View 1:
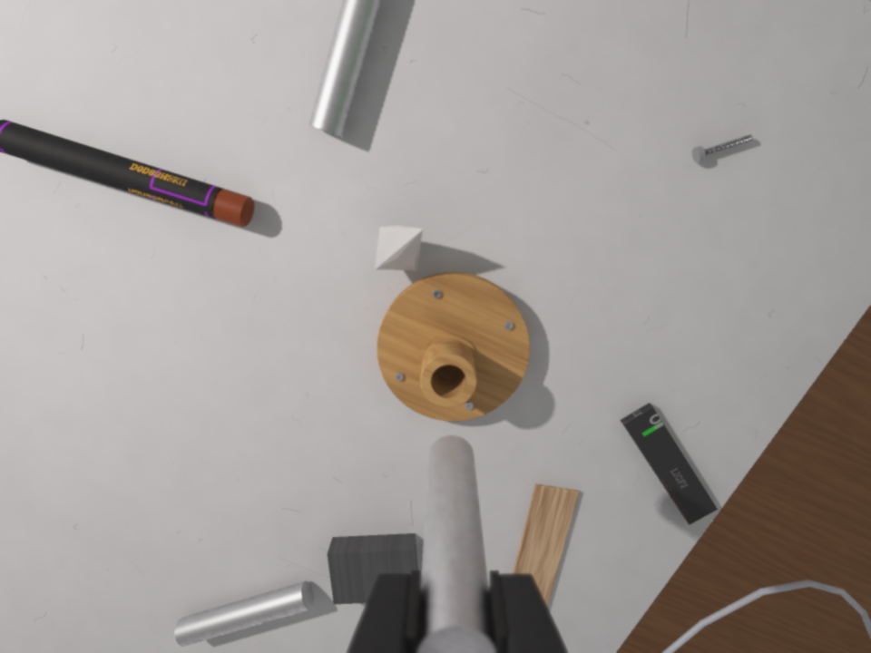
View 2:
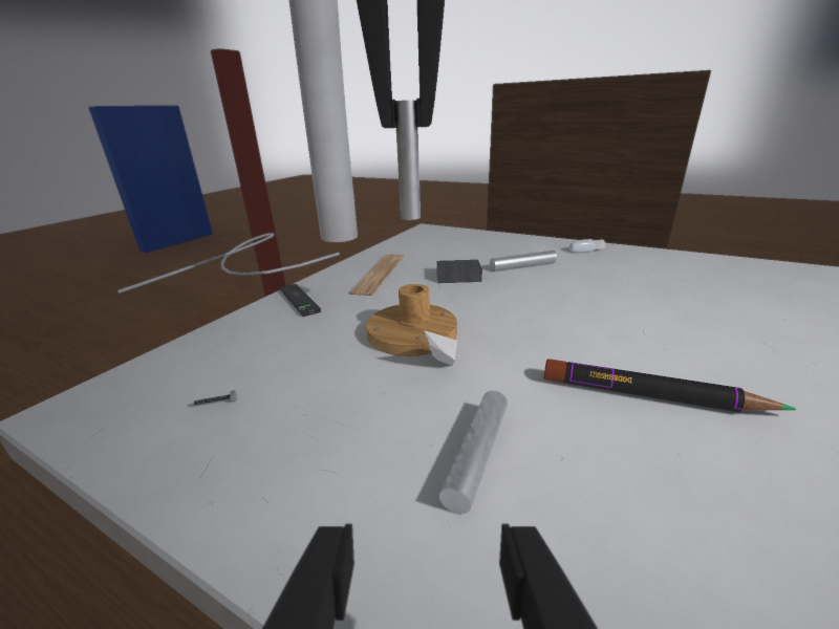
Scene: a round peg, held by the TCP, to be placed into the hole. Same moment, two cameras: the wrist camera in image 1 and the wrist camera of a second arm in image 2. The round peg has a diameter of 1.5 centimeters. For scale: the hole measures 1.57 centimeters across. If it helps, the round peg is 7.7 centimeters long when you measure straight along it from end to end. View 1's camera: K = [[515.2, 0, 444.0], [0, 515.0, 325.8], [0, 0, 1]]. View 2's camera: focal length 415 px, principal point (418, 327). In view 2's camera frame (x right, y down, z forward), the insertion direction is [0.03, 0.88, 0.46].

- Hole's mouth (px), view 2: (413, 289)
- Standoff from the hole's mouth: 55.8 mm
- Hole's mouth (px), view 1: (448, 381)
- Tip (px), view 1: (451, 455)
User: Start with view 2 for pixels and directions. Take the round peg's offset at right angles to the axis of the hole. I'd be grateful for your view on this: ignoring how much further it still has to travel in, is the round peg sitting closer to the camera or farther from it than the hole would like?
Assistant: farther
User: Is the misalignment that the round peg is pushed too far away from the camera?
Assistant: Yes
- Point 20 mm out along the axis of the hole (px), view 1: (449, 399)
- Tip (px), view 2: (410, 217)
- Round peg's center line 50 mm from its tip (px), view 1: (454, 560)
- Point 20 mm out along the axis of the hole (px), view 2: (412, 265)
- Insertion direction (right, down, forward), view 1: [0.00, -0.26, 0.97]
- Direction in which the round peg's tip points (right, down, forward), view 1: [0.00, -0.26, 0.97]
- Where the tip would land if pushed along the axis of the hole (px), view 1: (449, 391)
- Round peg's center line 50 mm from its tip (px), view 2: (407, 144)
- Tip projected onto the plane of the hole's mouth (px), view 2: (413, 287)
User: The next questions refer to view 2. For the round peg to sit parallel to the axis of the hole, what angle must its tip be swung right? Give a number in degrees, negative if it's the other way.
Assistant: 0
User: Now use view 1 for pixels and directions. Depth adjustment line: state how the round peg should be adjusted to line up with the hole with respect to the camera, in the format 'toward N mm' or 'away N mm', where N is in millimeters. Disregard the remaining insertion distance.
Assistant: toward 4.8 mm
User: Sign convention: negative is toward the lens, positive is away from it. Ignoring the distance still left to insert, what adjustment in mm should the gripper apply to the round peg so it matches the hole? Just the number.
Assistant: -4.8
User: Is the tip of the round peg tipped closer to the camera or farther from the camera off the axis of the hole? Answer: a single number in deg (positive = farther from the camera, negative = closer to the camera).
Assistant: 0
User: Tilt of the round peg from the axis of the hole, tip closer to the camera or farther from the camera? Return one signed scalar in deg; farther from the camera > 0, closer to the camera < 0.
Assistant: 0
